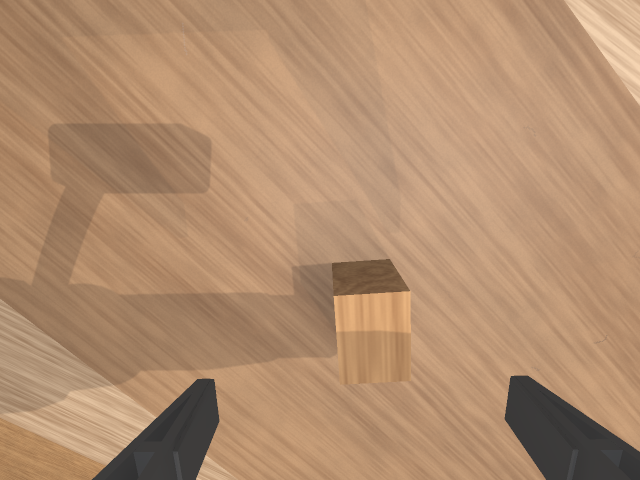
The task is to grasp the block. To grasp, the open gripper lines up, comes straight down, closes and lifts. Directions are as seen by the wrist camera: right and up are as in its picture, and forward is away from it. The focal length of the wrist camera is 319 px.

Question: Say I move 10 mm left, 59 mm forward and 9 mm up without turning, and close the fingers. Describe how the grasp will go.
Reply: It's held firmly, and lifts cleanly.
